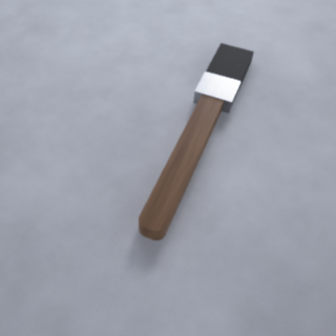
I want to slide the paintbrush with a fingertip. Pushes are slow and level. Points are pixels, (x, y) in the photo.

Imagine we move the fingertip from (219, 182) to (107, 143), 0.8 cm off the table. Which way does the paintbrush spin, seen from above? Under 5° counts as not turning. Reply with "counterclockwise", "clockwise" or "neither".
clockwise
